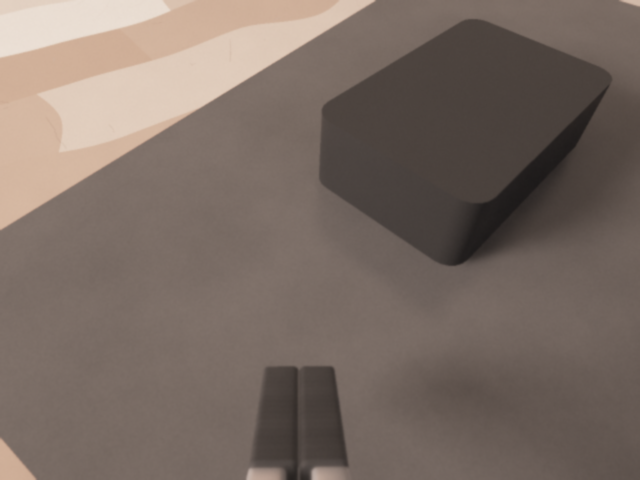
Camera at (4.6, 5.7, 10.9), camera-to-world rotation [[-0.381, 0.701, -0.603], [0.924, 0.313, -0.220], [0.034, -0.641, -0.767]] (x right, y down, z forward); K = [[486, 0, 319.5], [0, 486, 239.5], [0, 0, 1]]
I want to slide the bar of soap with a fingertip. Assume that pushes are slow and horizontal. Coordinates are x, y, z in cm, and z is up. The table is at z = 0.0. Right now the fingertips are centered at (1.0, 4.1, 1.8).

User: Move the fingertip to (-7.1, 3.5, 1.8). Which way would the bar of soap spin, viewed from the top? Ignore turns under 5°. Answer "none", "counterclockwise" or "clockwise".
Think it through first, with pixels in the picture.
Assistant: The push goes from (299, 384) to (389, 139).
In the picture, it goes mostly up.
The center of mass is at (464, 125). Projected to the push's height, it's at (468, 112).
The push's line passes left of the center of mass.
Pushing up, left of the center of mass, turns it clockwise.
Answer: clockwise

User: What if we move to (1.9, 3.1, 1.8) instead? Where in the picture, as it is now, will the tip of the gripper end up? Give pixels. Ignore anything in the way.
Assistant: (232, 410)

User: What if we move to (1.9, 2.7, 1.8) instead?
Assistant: (214, 397)

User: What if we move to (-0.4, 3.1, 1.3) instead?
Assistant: (285, 322)

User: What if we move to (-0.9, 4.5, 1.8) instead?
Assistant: (352, 314)
